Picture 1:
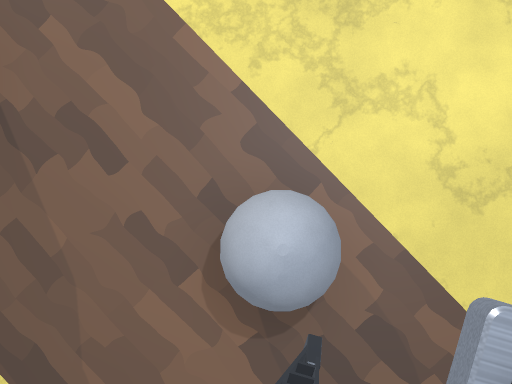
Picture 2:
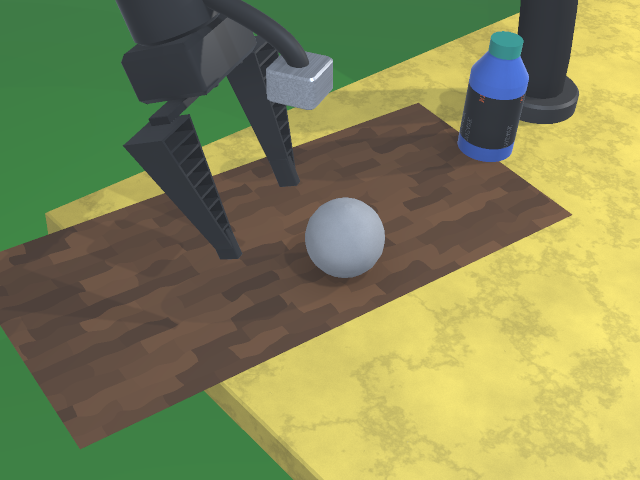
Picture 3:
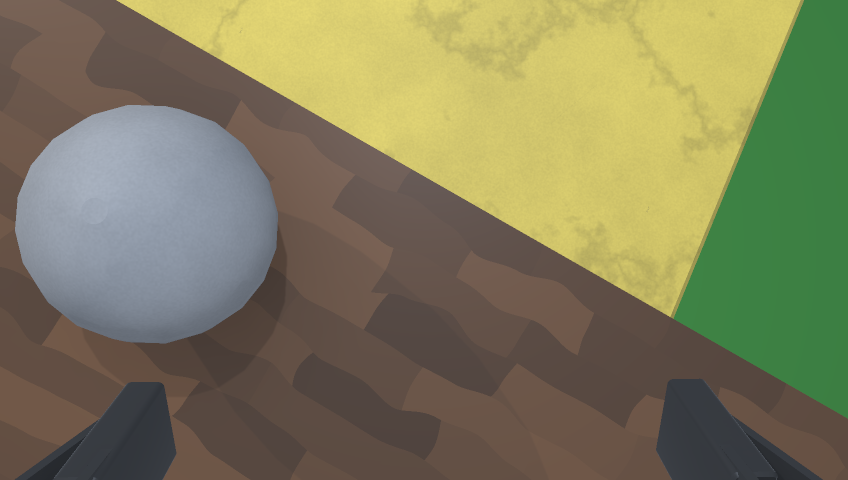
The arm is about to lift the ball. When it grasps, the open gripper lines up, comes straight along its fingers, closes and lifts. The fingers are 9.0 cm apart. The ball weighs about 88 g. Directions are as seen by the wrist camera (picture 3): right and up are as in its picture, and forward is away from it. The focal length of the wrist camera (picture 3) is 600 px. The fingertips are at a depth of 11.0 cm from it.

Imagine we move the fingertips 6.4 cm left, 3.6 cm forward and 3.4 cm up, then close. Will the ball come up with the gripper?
No

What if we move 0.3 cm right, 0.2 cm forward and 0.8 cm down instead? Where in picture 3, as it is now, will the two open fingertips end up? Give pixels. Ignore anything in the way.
(193, 457) and (672, 453)

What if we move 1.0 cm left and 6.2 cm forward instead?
(228, 354) and (542, 352)

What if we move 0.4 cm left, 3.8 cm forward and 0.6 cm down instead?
(217, 397) and (582, 395)

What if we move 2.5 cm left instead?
(33, 419) and (523, 415)

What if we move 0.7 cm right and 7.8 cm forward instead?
(300, 344) and (585, 342)

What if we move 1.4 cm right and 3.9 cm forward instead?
(295, 371) and (655, 369)

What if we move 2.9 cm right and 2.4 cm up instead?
(332, 288) and (819, 286)

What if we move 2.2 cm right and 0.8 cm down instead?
(293, 461) and (781, 458)
